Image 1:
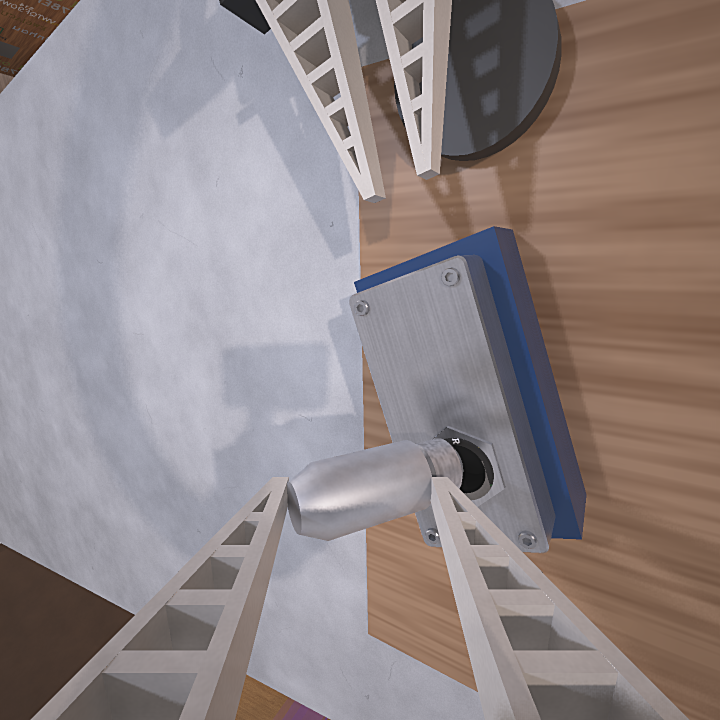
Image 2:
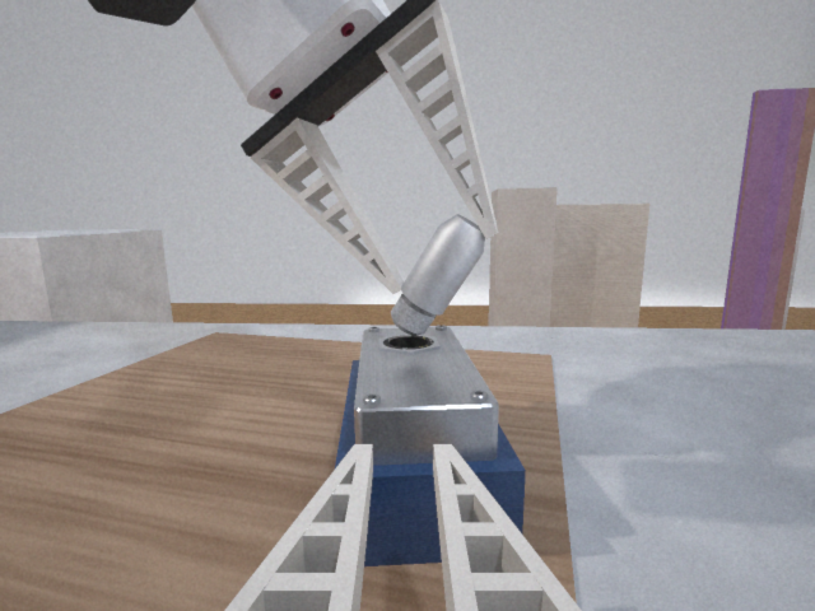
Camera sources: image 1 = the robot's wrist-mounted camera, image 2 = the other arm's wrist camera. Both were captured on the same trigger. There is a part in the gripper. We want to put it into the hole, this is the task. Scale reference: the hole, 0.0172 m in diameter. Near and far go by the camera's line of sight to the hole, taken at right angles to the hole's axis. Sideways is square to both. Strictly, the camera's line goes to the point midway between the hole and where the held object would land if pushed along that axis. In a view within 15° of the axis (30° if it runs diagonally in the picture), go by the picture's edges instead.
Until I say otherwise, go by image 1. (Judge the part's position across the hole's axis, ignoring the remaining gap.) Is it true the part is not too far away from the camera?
Yes
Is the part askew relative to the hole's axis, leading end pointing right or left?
Right
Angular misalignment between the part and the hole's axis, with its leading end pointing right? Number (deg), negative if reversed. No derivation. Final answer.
+29
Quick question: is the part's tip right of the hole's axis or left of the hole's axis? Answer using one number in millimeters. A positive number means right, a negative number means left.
-3
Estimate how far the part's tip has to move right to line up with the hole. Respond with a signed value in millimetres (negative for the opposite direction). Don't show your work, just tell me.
+3
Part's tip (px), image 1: (450, 463)
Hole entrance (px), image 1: (459, 469)
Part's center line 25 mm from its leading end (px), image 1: (380, 483)
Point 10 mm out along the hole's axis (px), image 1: (449, 483)
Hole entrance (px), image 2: (408, 342)
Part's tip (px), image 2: (405, 326)
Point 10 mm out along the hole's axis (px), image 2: (408, 319)
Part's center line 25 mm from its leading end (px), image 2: (436, 278)
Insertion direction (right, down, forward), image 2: [0.01, 0.98, 0.21]
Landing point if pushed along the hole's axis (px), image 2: (405, 345)
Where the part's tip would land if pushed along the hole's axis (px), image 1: (459, 452)
